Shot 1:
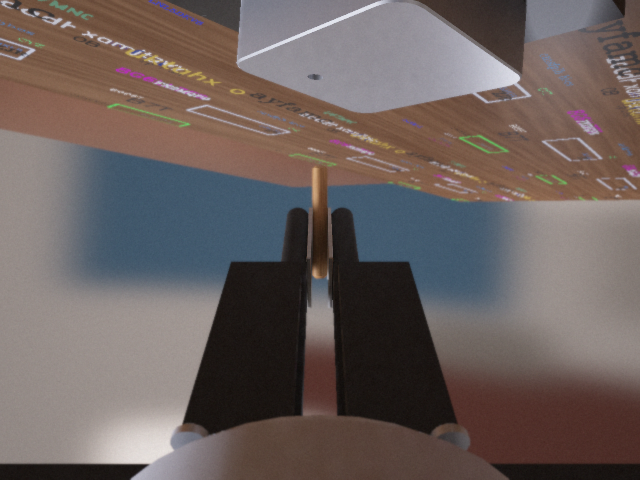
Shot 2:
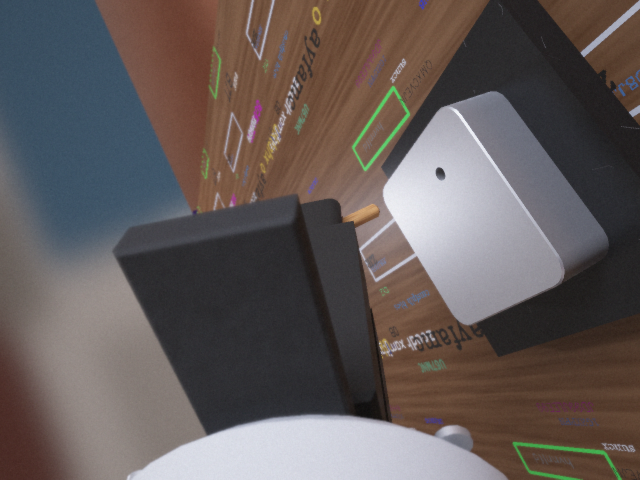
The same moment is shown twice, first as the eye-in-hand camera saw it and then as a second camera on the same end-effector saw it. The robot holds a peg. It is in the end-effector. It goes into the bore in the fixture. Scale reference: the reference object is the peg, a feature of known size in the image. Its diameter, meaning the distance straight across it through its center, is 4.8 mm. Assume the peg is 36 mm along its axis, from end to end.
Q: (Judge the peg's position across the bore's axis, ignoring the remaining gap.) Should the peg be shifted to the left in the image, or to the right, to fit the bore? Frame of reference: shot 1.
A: It should be shifted to the left.

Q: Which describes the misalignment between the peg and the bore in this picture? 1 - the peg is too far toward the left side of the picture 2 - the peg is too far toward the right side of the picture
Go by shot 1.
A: 2

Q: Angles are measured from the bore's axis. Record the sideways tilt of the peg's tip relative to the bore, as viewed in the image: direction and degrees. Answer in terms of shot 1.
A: Left, 4°

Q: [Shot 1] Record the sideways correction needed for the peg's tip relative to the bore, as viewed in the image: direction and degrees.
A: Right, 4°

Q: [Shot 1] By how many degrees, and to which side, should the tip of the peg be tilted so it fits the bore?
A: 4° to the right
